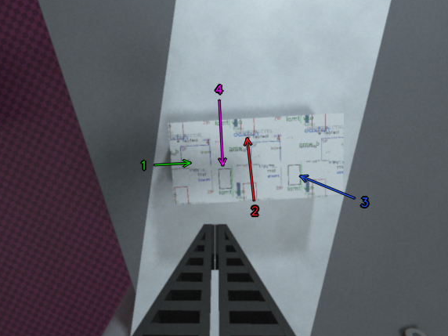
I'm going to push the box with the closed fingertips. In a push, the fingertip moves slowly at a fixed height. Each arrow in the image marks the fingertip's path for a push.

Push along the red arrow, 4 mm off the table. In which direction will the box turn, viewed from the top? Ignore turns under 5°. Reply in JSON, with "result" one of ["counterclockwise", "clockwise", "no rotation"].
{"result": "no rotation"}
